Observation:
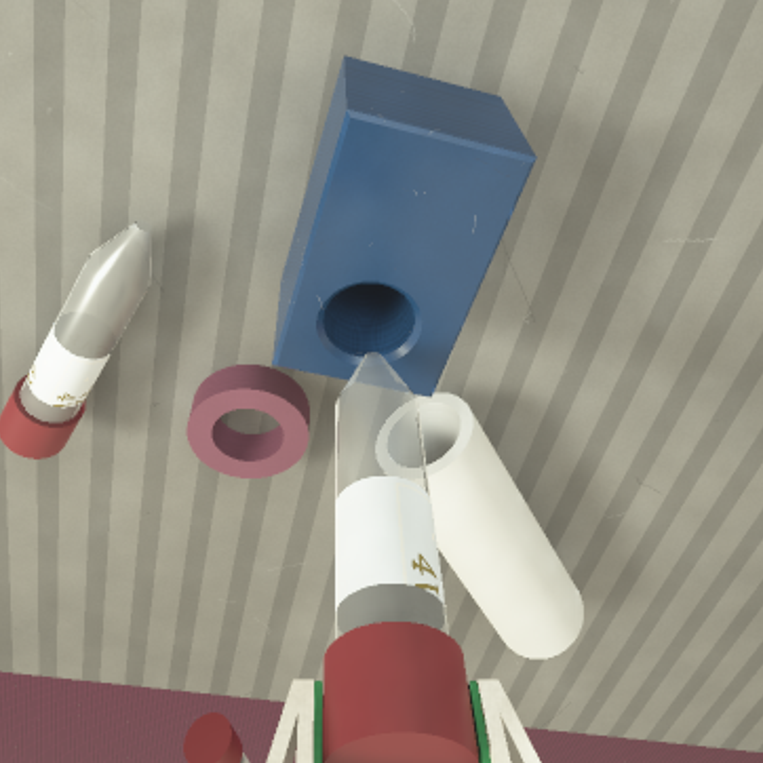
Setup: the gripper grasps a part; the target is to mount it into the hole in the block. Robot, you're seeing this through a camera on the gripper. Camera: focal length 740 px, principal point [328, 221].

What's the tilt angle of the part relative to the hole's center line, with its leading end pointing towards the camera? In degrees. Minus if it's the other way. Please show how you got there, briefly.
Leading end at [373, 359]
50 mm back along its center line: [387, 566]
If it were straight, that would be at [388, 560]
The difference has a component of 5.6 px farther from the camera
At about 4.03 px/mm, that's 5.6 / 4.03 = 1.4 mm
Its back end leans asin(1.4 / 50) = 2° that way, so its leading end points closer to the camera
Final answer: 2
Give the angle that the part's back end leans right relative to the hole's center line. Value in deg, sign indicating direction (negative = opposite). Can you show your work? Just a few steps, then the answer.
Leading end at [373, 359]
50 mm back along its center line: [387, 566]
If it were straight, that would be at [388, 560]
The difference has a component of 2.1 px left
At about 6.21 px/mm, that's 2.1 / 6.21 = 0.3 mm
Its back end leans asin(0.3 / 50) = 0° that way
Final answer: 0
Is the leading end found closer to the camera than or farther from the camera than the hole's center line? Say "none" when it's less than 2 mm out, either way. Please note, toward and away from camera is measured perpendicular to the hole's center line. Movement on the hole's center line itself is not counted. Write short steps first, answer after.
Leading end at [373, 359], hole at [369, 325]
Gap along the axis ≈ 4.5 mm
Pushed straight in, it lands at [372, 346]
Its miss has a component of 21.2 px farther from the camera
Scale that way ≈ 3.58 px/mm
Offset = 21.2 / 3.58 = 5.9 mm
Final answer: farther
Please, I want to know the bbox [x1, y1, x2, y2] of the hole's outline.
[323, 287, 415, 361]
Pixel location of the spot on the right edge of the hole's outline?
[415, 322]
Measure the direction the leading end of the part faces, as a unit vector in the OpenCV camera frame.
[0.01, -0.51, 0.86]
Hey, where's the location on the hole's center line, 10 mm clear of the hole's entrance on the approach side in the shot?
[371, 354]
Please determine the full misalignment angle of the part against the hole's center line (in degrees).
2
